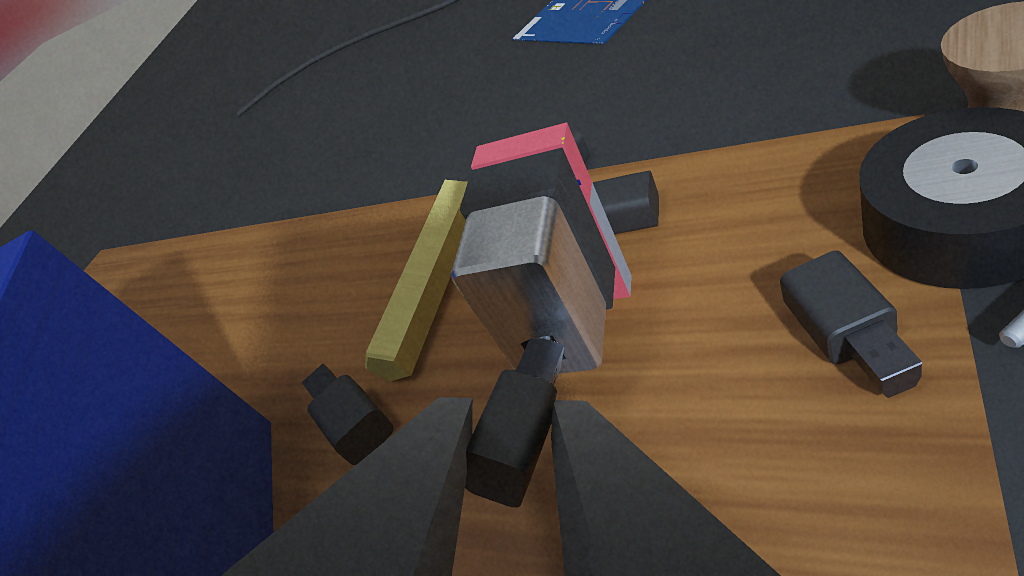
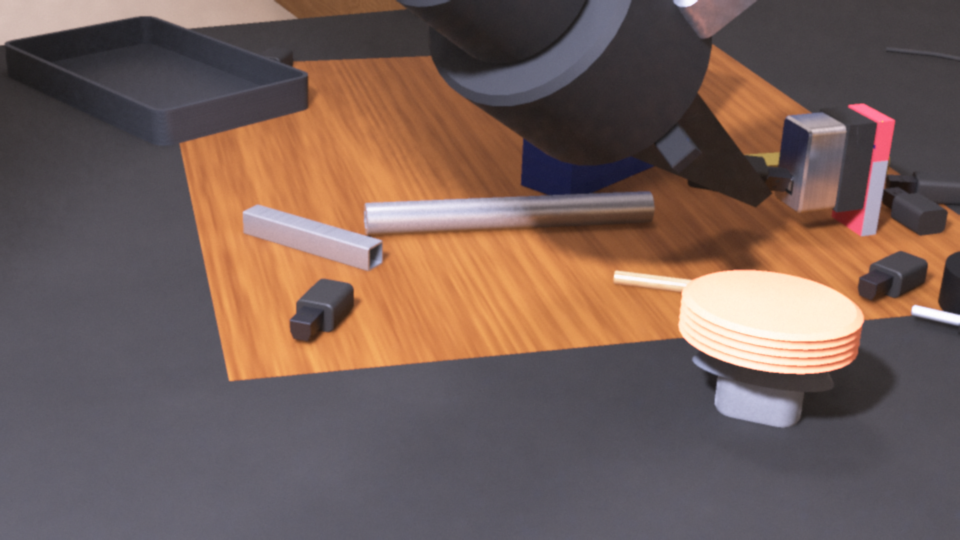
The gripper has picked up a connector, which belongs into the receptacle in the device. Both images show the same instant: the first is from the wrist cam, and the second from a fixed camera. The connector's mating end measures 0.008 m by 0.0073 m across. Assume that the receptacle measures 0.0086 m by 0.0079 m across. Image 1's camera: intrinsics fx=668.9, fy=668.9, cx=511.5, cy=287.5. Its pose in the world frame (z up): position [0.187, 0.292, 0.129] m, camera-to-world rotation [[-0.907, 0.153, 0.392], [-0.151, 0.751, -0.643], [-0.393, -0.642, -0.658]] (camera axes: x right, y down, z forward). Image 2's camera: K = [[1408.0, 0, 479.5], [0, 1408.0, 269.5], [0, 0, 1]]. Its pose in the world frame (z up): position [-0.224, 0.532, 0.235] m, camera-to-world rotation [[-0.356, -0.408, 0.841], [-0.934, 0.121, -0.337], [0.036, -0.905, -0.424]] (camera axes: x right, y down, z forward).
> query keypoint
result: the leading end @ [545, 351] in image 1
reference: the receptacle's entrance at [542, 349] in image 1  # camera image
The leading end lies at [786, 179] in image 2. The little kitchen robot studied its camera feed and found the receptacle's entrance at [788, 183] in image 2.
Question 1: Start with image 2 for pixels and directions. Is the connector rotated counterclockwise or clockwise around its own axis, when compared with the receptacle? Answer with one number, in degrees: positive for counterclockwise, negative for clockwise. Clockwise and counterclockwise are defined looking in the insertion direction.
-25

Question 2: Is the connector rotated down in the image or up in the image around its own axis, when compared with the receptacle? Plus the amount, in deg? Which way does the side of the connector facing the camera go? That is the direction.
down, 25°

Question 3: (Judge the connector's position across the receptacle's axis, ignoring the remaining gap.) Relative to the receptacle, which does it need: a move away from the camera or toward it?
away

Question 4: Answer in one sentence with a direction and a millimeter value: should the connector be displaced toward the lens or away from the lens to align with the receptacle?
It should be displaced 3 mm away from the lens.

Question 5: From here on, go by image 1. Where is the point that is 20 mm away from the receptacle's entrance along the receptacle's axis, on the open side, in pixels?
[529, 432]

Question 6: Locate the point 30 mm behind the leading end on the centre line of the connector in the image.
[495, 473]

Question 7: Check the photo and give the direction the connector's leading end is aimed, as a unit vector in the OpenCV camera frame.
[0.33, -0.66, 0.67]

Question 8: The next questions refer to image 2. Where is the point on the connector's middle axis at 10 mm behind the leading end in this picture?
[764, 176]

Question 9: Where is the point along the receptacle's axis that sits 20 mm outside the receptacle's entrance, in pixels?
[746, 187]

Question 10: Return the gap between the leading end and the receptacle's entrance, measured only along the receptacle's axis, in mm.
3 mm

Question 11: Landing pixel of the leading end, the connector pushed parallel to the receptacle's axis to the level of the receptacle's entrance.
[792, 178]

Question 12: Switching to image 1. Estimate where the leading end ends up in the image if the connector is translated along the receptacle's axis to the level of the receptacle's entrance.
[547, 340]

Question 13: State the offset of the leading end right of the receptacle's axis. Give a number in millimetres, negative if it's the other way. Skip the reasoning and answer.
1

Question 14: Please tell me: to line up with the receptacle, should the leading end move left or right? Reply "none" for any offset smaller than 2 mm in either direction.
none

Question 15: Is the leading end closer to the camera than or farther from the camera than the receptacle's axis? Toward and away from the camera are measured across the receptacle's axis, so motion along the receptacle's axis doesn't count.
closer

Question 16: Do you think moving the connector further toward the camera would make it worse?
Yes
